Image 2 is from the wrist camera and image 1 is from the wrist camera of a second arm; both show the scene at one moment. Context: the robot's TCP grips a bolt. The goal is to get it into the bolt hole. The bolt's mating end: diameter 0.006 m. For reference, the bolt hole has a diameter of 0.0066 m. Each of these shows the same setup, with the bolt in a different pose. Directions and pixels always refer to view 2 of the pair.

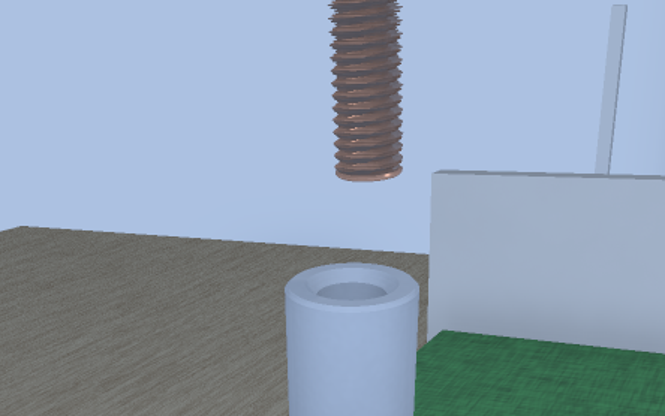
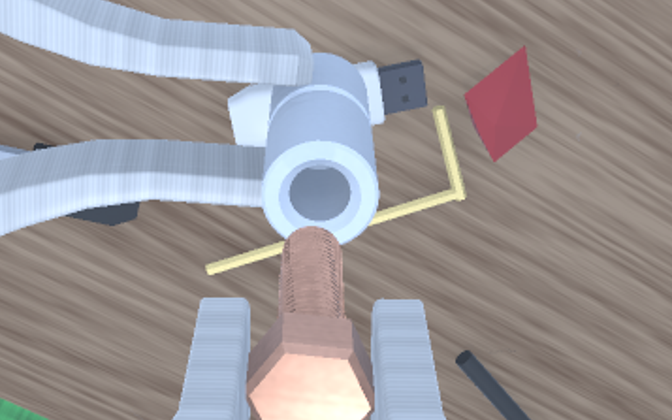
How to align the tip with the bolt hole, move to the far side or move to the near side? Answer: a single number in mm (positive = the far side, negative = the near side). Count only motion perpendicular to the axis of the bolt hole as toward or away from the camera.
-1
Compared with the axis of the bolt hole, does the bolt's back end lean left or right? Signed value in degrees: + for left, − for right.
0

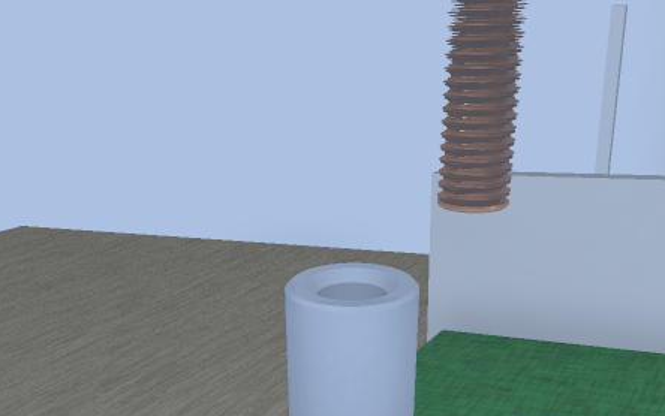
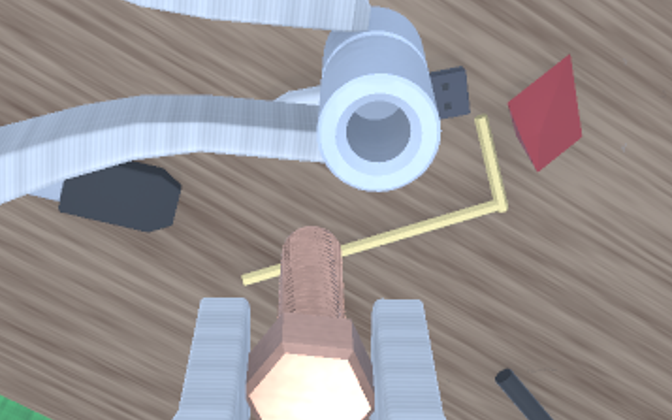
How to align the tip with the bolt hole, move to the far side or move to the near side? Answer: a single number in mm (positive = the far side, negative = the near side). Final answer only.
-9
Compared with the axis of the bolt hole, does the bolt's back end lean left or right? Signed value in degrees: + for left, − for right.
-2

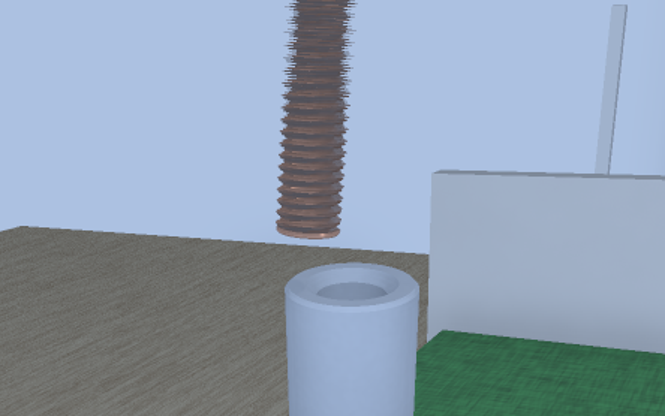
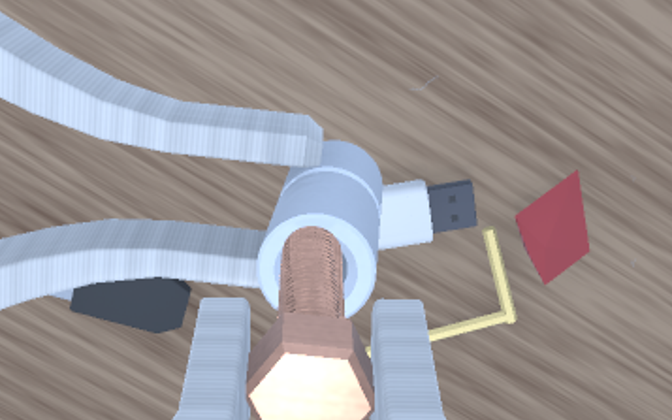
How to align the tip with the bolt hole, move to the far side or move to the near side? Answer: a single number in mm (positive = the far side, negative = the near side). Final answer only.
4
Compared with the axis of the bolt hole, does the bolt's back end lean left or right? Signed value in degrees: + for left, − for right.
-5

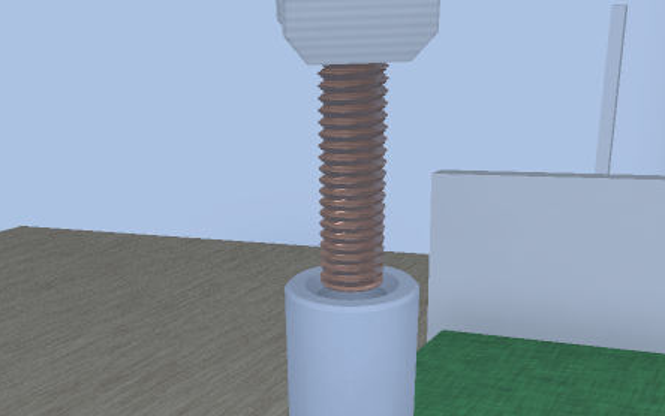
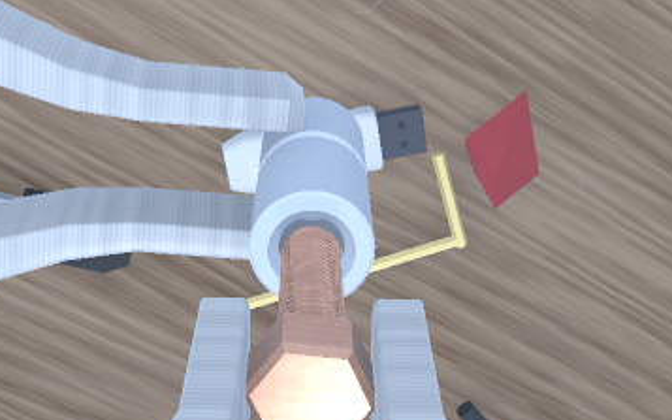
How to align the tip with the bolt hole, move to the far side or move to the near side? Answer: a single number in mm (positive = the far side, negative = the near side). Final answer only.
0
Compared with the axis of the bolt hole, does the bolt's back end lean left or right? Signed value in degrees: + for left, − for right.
0
